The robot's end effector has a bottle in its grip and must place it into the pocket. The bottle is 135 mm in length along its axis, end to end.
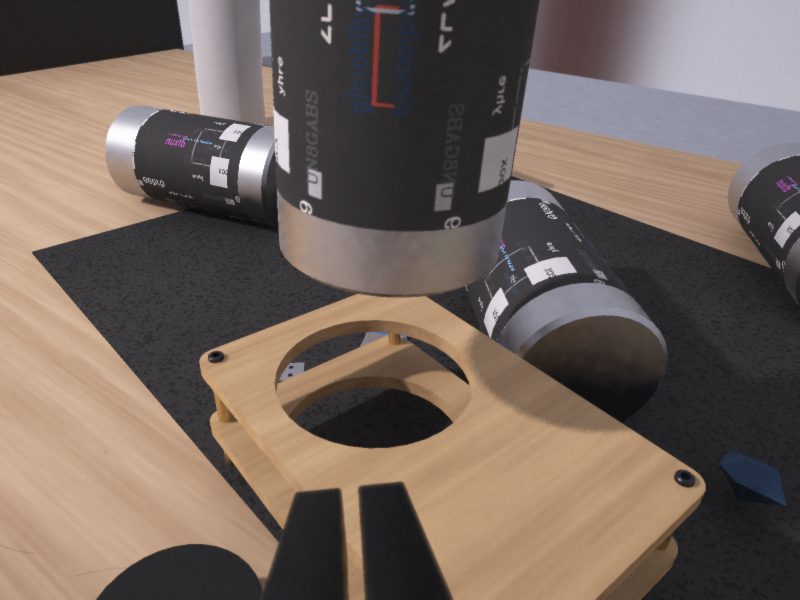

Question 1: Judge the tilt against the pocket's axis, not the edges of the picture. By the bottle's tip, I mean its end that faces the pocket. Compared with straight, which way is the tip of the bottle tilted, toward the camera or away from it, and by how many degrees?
Toward the camera, 2°

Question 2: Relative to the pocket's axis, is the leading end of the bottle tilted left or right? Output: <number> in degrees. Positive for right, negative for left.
-2

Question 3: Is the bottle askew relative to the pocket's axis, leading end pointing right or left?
left

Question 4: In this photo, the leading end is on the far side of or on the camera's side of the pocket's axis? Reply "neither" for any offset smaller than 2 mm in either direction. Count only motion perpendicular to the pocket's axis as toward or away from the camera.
neither
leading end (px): [389, 246]
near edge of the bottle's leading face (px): [389, 297]
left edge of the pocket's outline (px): [276, 373]
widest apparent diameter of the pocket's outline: 197 px
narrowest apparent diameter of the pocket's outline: 128 px
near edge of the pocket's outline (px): [372, 448]
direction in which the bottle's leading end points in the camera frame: [-0.06, 0.86, 0.50]
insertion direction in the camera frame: [-0.03, 0.85, 0.53]
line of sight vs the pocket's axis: 51°
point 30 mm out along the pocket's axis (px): [375, 296]
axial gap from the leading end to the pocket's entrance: 45.7 mm
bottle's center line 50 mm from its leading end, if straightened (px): [394, 61]
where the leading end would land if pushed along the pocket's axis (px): [385, 372]
